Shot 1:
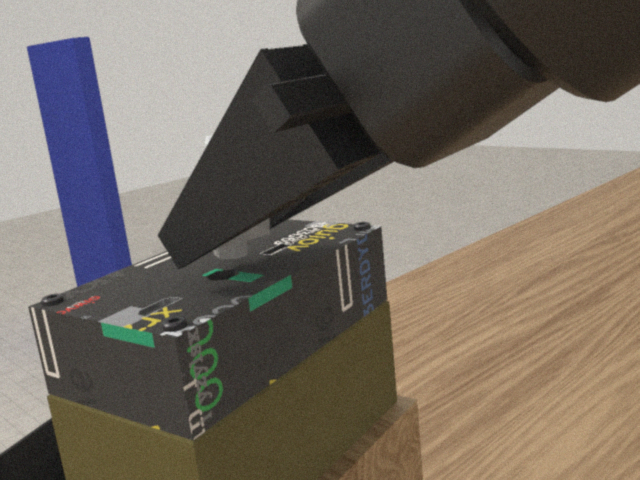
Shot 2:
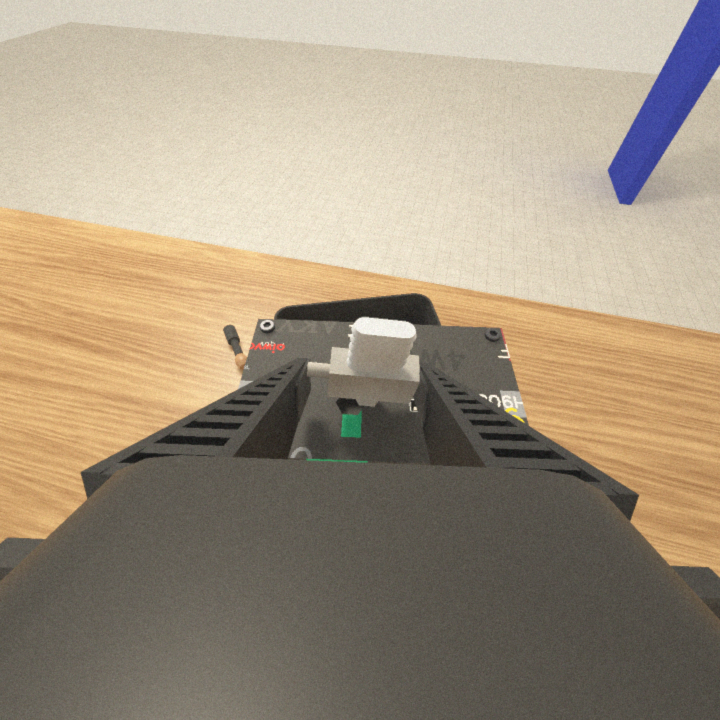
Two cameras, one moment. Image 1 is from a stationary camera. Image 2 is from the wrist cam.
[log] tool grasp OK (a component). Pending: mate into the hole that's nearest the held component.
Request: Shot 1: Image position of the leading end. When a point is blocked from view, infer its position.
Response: [230, 255]
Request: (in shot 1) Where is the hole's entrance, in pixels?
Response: [222, 274]
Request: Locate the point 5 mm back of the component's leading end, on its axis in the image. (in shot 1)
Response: [230, 241]
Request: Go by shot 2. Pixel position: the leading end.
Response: [367, 394]
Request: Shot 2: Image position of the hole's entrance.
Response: [350, 402]
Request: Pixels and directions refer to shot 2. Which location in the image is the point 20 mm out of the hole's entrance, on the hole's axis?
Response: [350, 372]
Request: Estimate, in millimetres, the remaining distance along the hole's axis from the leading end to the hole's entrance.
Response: 5 mm
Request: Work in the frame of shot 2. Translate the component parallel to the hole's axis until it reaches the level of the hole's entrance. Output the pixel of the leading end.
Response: [366, 401]
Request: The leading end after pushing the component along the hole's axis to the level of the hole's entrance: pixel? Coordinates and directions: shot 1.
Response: [232, 268]
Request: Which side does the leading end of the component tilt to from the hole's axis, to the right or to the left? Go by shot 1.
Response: left
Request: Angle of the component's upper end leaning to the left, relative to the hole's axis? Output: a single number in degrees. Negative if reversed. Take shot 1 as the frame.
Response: -6.9
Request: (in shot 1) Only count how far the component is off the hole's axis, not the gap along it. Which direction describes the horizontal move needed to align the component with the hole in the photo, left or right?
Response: Left
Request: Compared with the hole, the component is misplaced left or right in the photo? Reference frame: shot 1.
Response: Right
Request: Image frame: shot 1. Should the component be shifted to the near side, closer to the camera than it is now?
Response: Yes
